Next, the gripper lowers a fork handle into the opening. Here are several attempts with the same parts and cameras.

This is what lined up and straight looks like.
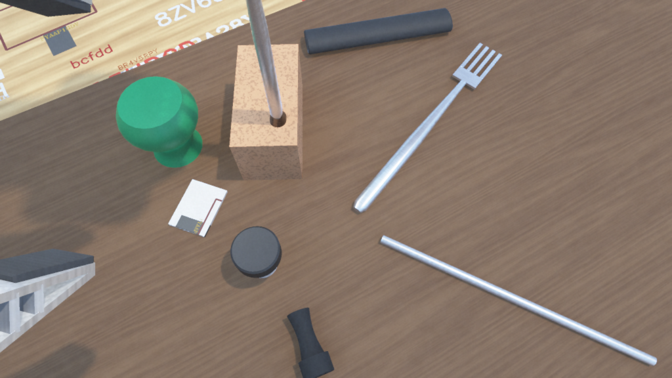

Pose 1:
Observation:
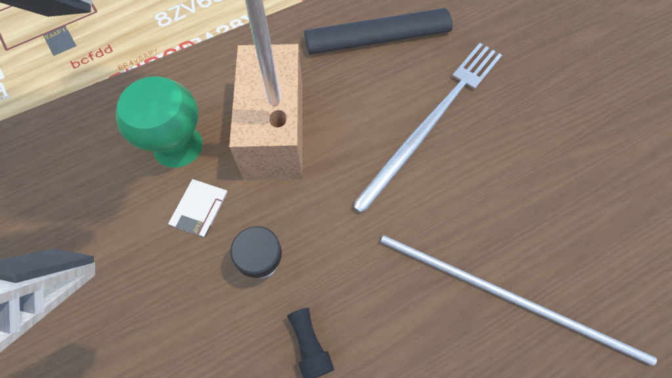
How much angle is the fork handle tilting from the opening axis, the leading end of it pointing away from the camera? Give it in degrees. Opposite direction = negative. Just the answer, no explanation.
+0.1

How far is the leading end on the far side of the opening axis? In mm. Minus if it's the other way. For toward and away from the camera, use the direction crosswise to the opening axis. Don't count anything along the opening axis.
0.0

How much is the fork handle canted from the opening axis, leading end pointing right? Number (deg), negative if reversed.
0.0

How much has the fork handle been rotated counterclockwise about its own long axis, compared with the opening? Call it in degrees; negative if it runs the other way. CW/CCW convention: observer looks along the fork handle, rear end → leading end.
0.0
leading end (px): (274, 102)
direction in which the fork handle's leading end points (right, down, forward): [0.00, 0.42, 0.91]

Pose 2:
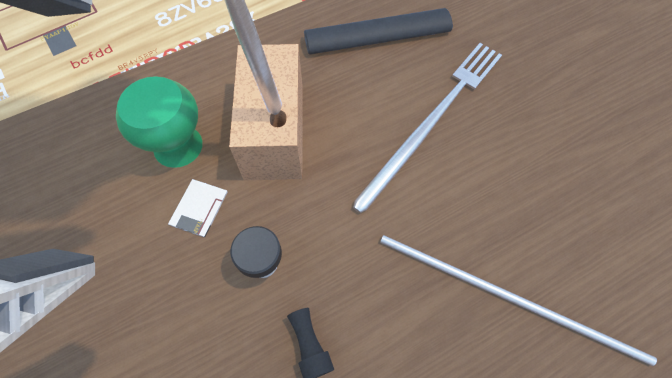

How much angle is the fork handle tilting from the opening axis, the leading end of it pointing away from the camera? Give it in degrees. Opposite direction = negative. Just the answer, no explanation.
+0.1

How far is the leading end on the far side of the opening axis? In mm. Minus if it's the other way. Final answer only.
+2.2

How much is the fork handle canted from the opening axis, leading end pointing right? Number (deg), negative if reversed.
+5.3

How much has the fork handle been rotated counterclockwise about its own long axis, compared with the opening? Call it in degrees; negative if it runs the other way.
-38.9
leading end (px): (276, 110)
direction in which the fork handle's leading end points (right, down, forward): [0.09, 0.40, 0.91]

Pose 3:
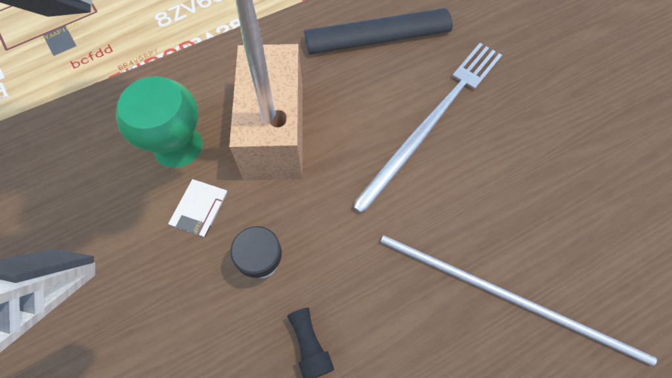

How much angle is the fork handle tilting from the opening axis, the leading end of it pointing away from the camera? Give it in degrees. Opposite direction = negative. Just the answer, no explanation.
+2.1

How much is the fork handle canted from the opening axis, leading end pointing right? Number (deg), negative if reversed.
-0.8

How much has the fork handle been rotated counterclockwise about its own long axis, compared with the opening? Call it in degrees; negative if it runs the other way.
-24.7
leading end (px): (269, 119)
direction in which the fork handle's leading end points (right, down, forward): [-0.02, 0.39, 0.92]

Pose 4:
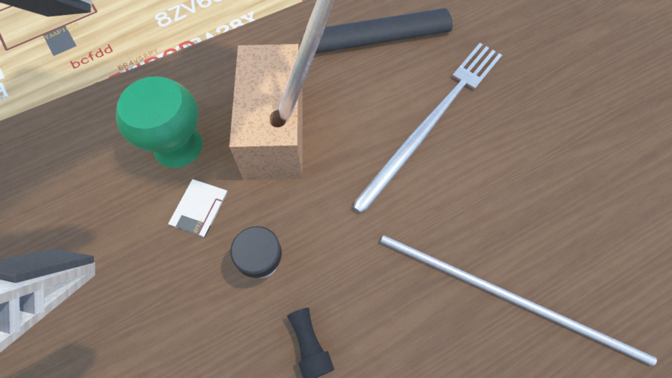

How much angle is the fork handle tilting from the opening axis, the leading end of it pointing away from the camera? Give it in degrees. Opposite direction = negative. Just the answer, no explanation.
-3.8

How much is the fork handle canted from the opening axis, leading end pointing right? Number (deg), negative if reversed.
-20.4

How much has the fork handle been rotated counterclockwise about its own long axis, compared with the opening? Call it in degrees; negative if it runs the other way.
+10.0
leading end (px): (283, 116)
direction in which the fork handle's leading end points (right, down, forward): [-0.33, 0.52, 0.79]

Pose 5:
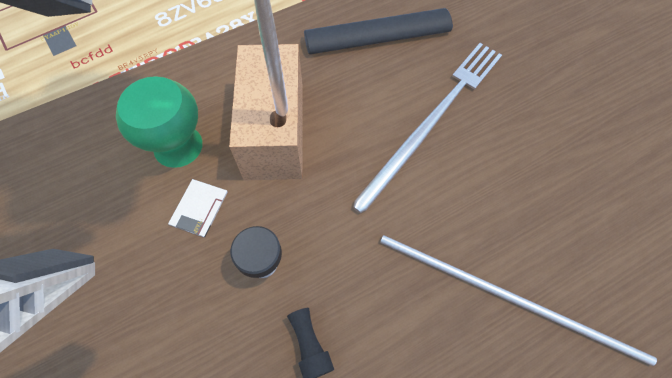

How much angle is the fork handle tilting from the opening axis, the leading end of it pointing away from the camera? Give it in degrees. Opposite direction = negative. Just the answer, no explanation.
0.0

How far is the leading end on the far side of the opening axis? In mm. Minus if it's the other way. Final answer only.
-0.9

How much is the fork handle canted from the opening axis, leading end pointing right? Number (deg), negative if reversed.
0.0

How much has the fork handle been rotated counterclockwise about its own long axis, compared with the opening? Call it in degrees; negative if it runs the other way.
0.0
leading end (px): (282, 112)
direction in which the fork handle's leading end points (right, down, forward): [0.00, 0.42, 0.91]

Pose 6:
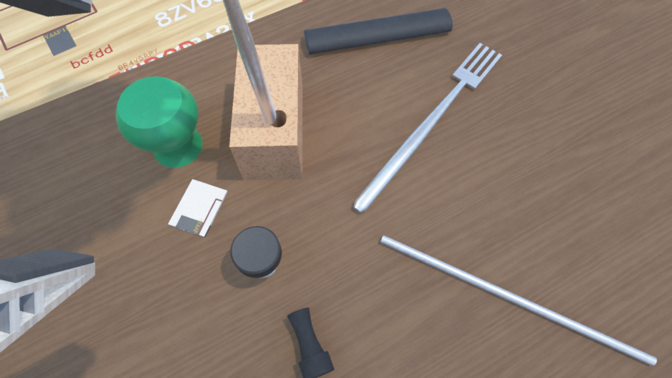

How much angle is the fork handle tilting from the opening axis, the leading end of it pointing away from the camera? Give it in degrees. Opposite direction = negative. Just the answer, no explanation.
+0.7

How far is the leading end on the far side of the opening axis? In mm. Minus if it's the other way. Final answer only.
-0.5

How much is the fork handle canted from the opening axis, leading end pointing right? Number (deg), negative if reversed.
+3.2

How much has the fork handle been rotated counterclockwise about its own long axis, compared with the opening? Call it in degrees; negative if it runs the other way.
0.0
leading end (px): (271, 120)
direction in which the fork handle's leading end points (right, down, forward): [0.05, 0.40, 0.92]
